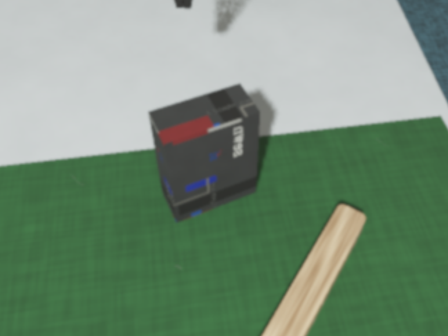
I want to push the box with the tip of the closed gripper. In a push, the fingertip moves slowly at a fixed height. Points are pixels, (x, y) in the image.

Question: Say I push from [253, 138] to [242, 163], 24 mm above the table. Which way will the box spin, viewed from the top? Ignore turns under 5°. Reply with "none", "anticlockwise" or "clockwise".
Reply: clockwise
